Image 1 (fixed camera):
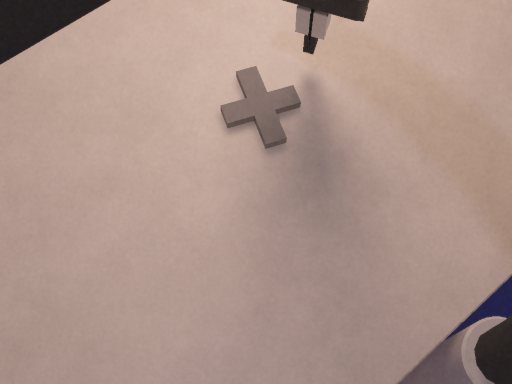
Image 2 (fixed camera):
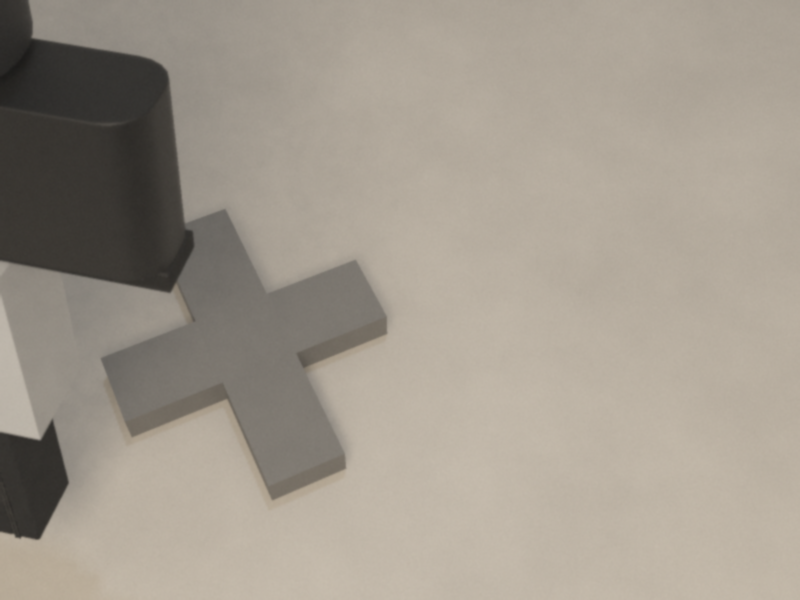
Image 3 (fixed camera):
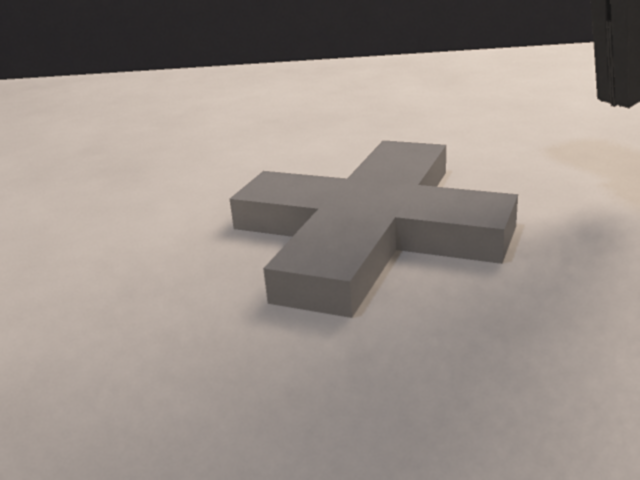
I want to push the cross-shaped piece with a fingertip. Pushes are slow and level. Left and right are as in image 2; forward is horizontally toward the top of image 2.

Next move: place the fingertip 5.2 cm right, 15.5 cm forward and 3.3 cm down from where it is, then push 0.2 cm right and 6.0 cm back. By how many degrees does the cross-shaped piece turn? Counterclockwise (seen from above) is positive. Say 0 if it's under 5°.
14
